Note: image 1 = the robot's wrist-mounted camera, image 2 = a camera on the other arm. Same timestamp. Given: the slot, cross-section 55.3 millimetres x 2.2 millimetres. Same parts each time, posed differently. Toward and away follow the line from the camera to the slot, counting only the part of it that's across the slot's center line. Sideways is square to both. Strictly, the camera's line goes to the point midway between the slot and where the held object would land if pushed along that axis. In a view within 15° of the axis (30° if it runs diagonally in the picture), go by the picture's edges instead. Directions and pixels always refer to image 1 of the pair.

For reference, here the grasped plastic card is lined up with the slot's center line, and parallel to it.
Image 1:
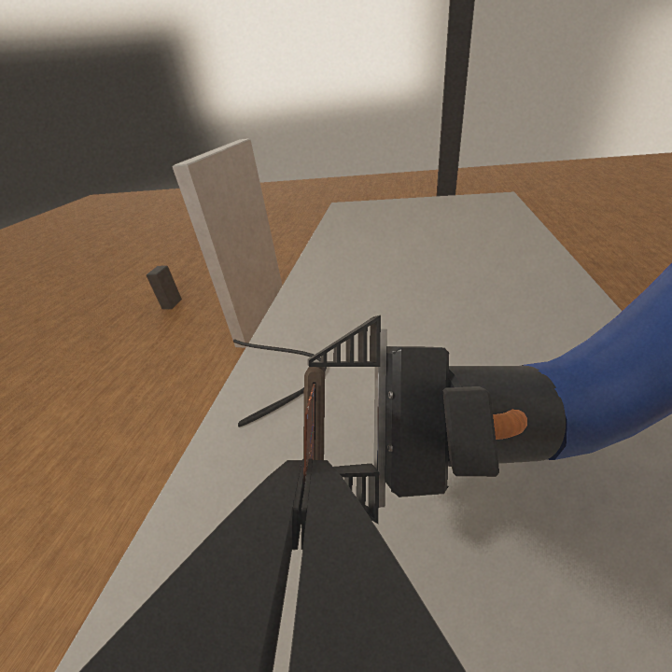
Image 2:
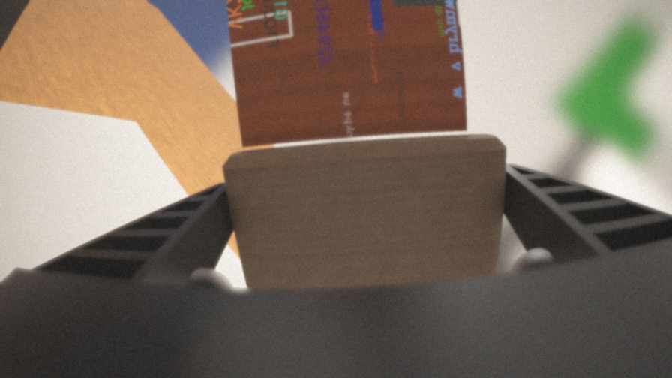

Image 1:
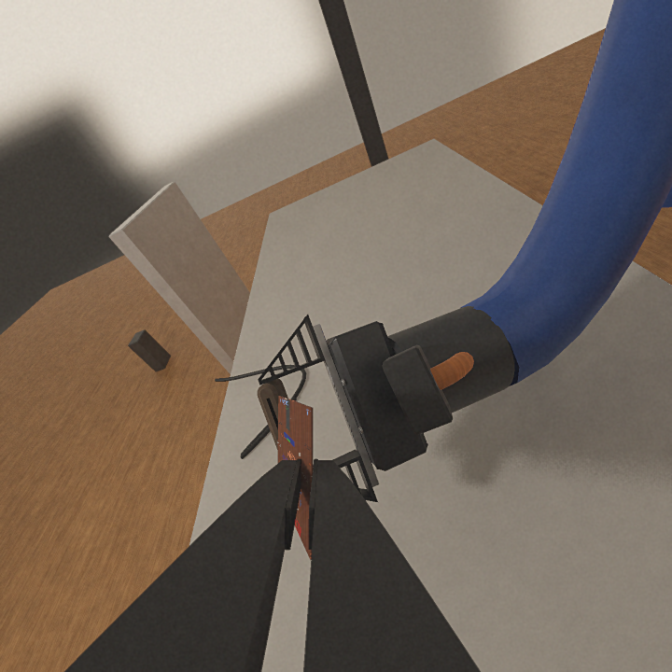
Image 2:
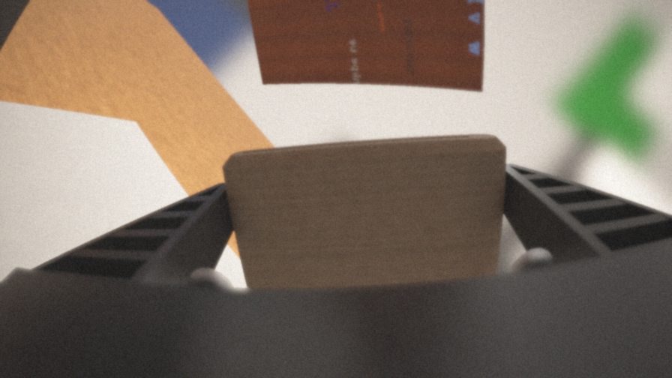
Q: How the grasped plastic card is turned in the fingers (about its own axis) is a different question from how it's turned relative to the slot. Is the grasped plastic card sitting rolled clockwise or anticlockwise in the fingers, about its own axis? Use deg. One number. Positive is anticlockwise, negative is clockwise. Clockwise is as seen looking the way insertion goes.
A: +1
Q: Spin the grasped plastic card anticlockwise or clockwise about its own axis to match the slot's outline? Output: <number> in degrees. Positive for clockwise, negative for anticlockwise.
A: -21
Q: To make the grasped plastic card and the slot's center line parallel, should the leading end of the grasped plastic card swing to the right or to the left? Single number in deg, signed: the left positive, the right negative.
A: -12
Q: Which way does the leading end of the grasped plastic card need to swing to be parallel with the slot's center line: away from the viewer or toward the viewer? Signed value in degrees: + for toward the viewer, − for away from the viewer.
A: +12
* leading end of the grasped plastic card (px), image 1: [278, 440]

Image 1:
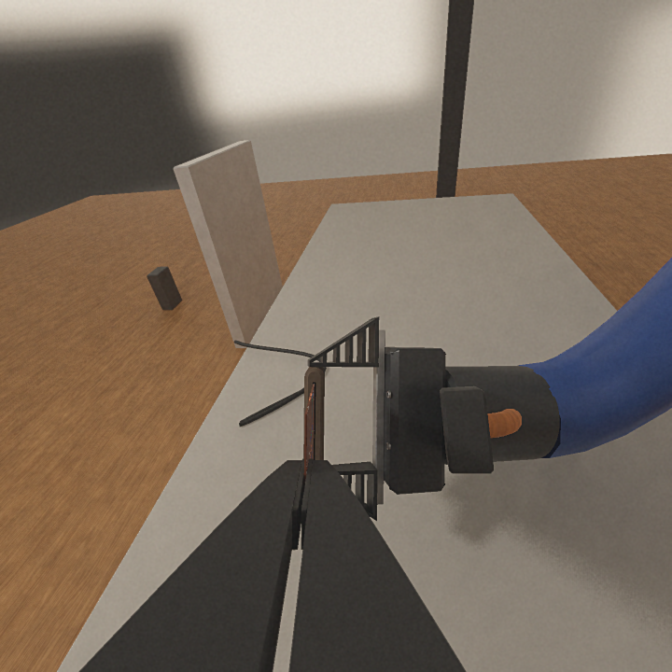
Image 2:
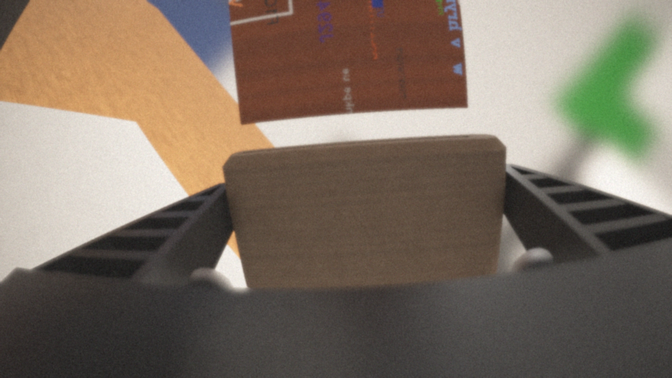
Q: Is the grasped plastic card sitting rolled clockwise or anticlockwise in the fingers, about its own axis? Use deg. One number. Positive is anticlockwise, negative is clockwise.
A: 0
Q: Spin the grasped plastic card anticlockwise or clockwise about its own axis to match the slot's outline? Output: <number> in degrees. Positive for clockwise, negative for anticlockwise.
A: 0
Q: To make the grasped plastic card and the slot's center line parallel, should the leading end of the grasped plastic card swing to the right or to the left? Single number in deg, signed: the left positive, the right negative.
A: 0
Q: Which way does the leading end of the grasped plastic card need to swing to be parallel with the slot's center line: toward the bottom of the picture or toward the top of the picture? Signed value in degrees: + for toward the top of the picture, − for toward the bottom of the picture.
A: 0
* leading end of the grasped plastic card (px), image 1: [313, 427]

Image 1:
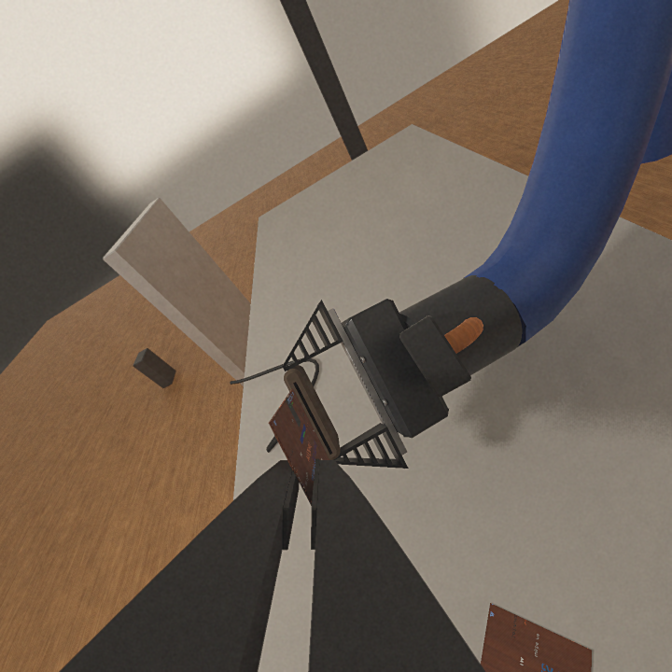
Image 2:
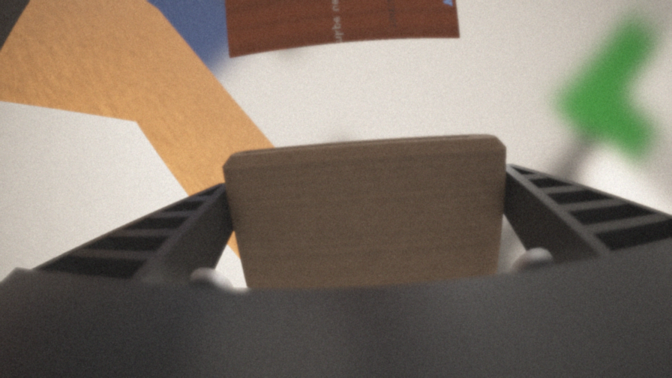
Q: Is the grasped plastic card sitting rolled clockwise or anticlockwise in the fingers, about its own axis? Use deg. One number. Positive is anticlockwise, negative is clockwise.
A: +28
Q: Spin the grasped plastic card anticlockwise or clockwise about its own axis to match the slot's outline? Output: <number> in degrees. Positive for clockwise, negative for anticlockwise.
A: 0
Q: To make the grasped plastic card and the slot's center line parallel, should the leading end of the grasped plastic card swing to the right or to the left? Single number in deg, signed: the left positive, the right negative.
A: 0
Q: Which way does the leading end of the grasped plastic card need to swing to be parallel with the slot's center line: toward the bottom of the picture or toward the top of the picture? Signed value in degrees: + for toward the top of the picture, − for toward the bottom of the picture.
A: 0
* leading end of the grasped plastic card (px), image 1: [312, 427]

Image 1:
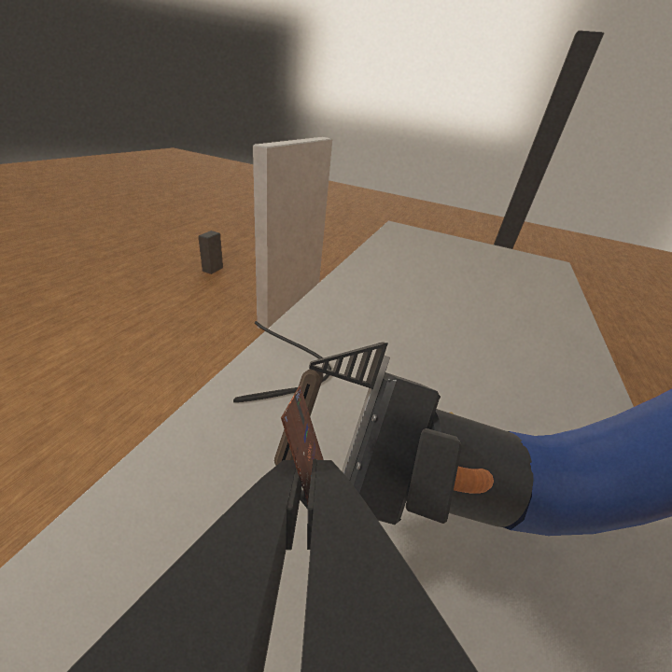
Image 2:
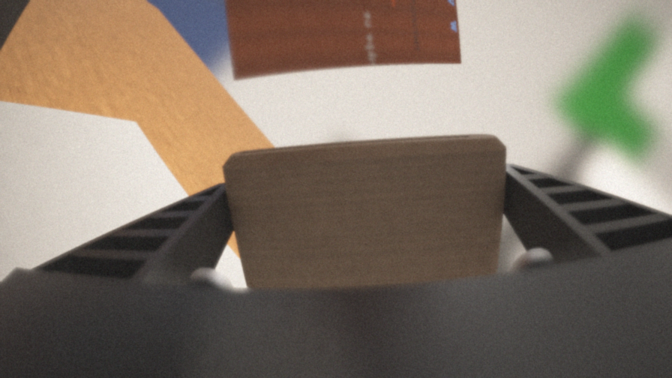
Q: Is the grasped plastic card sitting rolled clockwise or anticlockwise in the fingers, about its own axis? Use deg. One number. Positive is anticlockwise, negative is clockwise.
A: +18
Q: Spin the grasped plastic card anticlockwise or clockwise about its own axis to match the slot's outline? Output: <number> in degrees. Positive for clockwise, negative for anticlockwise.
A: +36
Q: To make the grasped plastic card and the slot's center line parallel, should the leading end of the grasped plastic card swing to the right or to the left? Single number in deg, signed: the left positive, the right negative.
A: -3
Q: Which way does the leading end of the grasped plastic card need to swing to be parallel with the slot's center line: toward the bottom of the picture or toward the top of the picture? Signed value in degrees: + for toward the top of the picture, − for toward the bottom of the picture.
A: -1
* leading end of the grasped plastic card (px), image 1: [312, 427]

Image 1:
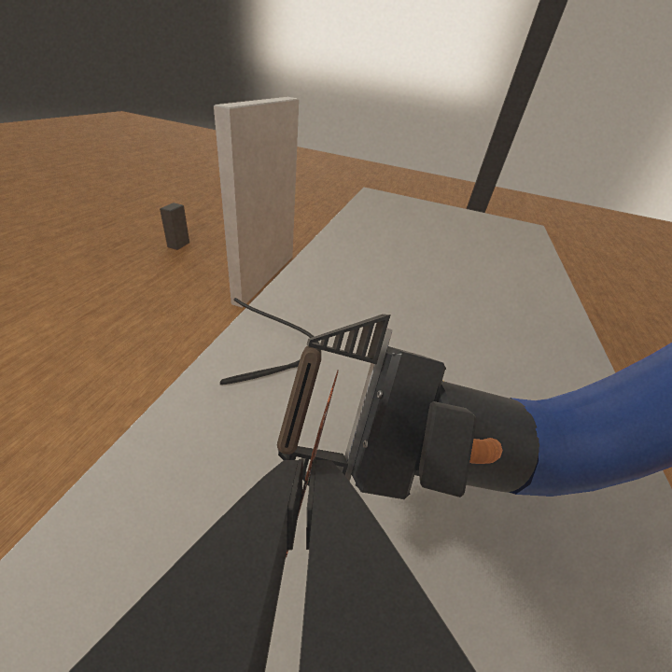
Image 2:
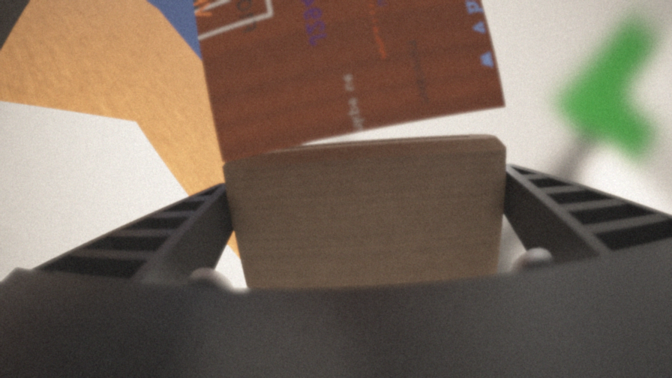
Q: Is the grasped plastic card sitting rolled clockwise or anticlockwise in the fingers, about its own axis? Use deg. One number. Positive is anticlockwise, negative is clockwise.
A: -14
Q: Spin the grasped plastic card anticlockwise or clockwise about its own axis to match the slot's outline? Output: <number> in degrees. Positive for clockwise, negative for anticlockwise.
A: +1
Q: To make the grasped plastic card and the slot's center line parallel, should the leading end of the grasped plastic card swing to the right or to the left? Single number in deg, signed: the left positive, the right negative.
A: +7
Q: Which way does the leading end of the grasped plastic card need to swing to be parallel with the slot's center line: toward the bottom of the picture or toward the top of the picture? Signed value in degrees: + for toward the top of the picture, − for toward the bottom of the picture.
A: -5
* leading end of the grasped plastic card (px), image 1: [327, 411]
